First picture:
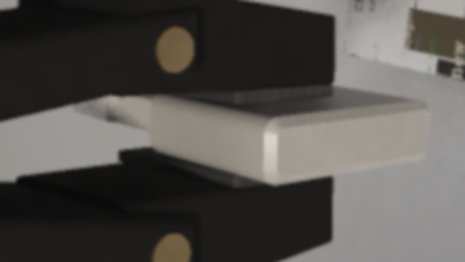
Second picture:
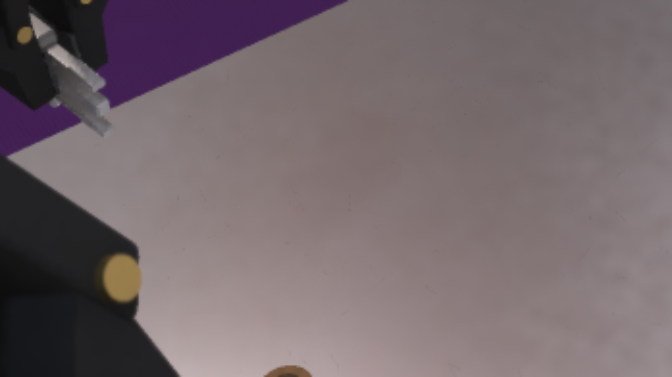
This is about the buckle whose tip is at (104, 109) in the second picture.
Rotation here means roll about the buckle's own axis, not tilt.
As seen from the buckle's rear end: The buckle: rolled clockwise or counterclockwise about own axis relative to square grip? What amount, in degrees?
counterclockwise, 2°

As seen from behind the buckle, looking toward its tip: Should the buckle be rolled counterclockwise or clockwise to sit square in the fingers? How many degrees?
clockwise, 2°

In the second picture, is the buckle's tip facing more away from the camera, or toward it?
toward

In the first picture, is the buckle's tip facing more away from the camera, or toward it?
away
